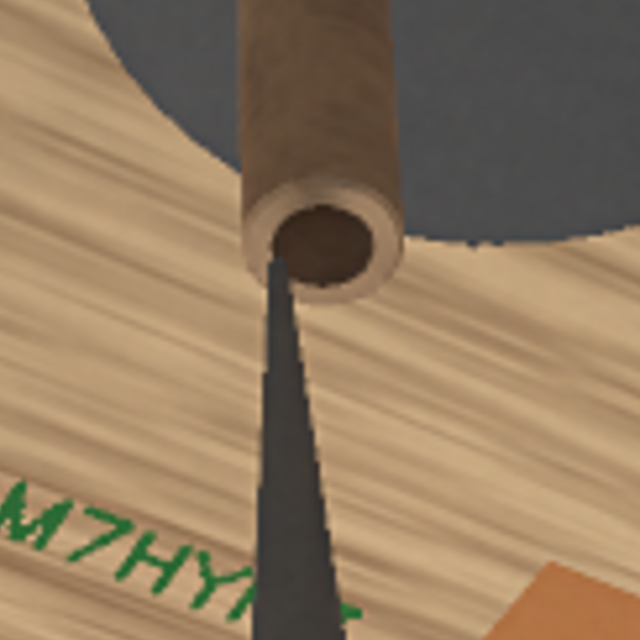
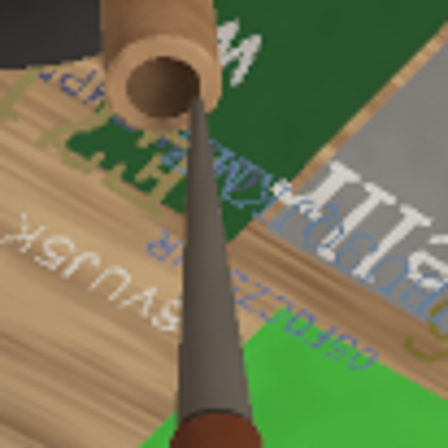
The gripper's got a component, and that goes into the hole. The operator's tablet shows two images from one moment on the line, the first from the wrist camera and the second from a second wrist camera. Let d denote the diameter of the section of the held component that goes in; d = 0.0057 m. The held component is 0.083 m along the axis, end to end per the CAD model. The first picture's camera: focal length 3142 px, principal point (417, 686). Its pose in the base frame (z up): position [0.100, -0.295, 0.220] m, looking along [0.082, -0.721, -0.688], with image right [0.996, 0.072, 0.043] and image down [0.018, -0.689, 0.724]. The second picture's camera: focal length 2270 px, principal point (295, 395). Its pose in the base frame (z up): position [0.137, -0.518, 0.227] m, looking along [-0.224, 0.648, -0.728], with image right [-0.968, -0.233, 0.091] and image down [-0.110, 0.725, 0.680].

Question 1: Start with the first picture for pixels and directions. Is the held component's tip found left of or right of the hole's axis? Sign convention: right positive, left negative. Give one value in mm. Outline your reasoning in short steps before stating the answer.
Tip at (278, 264), hole at (322, 246)
Gap along the axis ≈ 1.6 mm
Pushed straight in, it lands at (277, 247)
Its miss has a component of 45.1 px left
Scale that way ≈ 16.82 px/mm
Offset = 45.1 / 16.82 = 2.7 mm
Final answer: -2.7
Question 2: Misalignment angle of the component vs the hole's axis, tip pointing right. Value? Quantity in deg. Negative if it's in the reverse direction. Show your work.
Tip at (278, 264)
30 mm back along its center line: (297, 611)
If it were straight, that would be at (285, 625)
The difference has a component of 12.4 px right
At about 19.08 px/mm, that's 12.4 / 19.08 = 0.6 mm
Its back end leans asin(0.6 / 30) = 1° that way, so its tip points left
Final answer: -1
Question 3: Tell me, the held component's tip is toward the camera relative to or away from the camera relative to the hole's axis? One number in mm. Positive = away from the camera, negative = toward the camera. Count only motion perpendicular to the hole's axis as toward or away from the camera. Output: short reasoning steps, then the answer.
The first picture: tip at (278, 264), hole at (322, 246)
The second picture: tip at (197, 102), hole at (163, 88)
Let g be the gap along the axis, d the offset away from the first picture's camera, and s the offset to the right in the first picture
s ≈ -2.7 mm
In the first picture it looks 1.0 mm out along the axis: 0.62 g + 0.78 d + 0.01 s = 1.0
In the second picture it looks 1.4 mm out along the axis: 0.58 g - 0.8 d - 0.16 s = 1.4
Solving: g = 1.7 mm, d = 0.0 mm
Final answer: 0.0
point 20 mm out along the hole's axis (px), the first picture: (330, 474)
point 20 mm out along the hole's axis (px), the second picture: (176, 240)
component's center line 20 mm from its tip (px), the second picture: (205, 263)
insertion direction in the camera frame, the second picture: [-0.09, -0.68, 0.73]
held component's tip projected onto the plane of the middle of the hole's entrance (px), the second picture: (195, 91)
